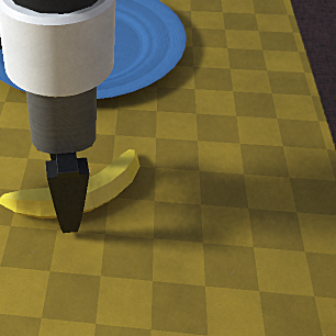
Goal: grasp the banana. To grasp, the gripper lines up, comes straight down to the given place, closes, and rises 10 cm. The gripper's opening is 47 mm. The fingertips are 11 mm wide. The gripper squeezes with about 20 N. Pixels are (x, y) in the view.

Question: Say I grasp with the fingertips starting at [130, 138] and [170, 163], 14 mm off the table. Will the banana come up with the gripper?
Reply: No
